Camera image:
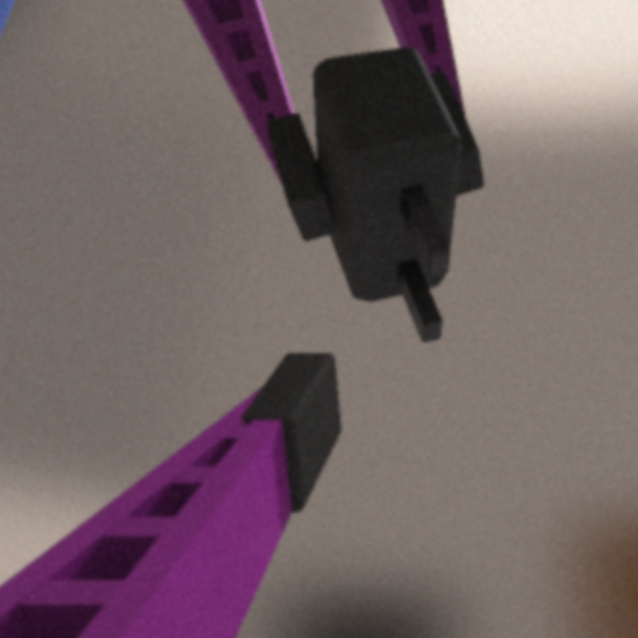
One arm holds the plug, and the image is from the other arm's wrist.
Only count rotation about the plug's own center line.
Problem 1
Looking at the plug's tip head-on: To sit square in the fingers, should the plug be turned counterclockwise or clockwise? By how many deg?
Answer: Counterclockwise, 12°
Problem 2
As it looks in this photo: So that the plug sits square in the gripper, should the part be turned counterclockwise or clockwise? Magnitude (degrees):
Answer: Counterclockwise, 12°
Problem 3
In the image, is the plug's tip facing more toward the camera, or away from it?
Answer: Toward
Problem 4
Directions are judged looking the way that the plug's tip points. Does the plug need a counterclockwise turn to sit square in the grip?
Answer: No
